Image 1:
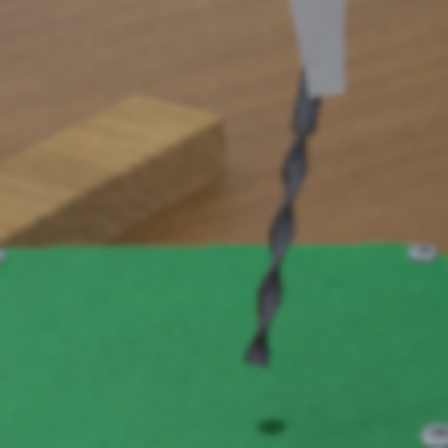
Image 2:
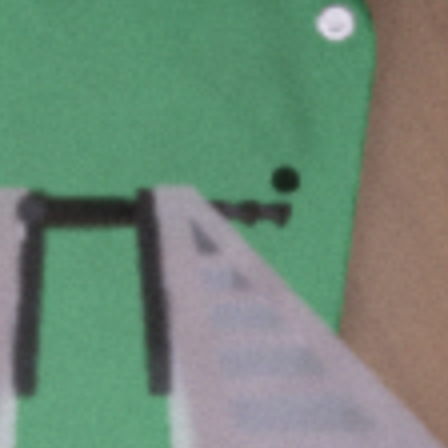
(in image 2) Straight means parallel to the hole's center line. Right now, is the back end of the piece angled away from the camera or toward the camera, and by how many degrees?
Toward the camera, 16 degrees
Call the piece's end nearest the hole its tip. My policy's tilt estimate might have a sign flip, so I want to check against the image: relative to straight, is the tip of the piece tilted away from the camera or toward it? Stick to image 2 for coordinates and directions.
The tip is tilted away from the camera.
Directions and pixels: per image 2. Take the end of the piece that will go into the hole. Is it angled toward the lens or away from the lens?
Away from the lens
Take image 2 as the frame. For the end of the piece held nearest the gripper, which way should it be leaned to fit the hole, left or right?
right
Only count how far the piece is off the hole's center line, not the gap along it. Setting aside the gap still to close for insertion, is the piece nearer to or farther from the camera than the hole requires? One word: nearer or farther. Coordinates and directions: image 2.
farther
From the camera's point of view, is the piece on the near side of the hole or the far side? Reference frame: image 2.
The far side.
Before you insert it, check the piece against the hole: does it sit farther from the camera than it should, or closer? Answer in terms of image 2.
Farther
